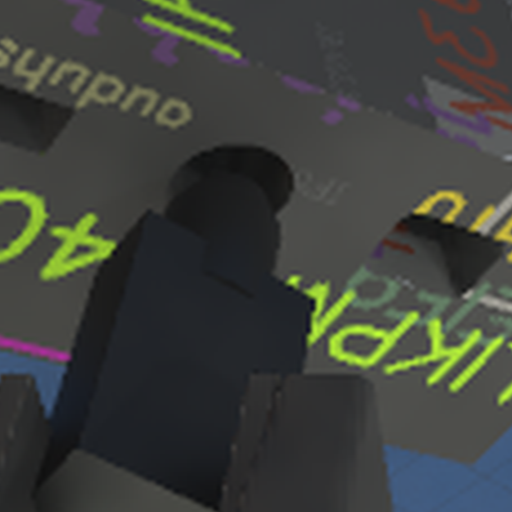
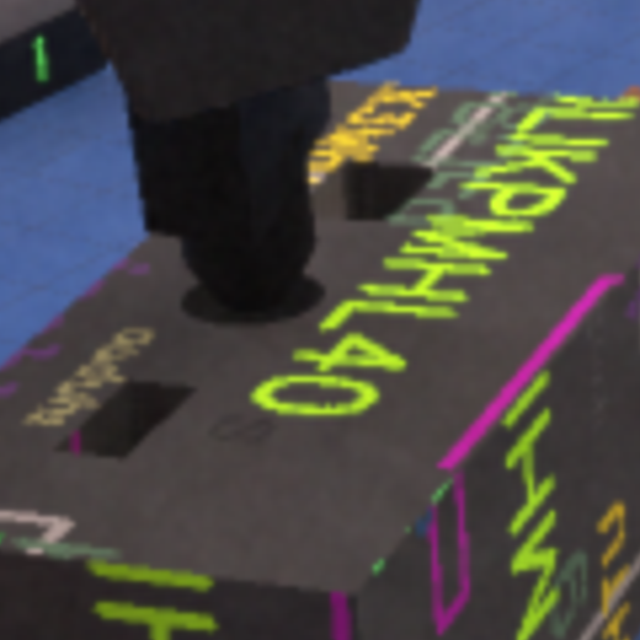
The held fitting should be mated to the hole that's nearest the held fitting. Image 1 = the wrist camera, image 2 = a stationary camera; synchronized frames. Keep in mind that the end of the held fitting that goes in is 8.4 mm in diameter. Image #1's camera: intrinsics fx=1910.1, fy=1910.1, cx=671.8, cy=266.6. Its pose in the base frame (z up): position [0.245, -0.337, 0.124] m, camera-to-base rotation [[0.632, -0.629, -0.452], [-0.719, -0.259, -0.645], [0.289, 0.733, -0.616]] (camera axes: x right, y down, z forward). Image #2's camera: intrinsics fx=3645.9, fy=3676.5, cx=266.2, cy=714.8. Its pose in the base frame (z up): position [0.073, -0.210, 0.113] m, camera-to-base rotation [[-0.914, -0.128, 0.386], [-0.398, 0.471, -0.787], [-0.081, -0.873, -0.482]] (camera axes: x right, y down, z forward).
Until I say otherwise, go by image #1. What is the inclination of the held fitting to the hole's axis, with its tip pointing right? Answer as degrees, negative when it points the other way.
17
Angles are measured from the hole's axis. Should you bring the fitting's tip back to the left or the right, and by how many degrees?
The left, 17°
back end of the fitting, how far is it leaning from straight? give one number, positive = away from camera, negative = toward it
-6°
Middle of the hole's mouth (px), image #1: (231, 189)
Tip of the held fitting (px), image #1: (229, 199)
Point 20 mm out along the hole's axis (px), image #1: (275, 403)
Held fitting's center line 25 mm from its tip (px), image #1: (162, 464)
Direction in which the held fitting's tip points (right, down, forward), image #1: [0.00, -0.69, 0.72]
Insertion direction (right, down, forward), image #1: [-0.29, -0.73, 0.62]
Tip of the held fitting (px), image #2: (253, 285)
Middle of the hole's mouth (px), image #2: (252, 297)
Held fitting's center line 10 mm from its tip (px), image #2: (237, 157)
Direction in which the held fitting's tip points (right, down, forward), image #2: [0.10, 0.68, 0.73]
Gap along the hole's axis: 0.9 mm
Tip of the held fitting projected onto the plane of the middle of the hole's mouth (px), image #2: (255, 298)
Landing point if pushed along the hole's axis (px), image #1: (227, 190)
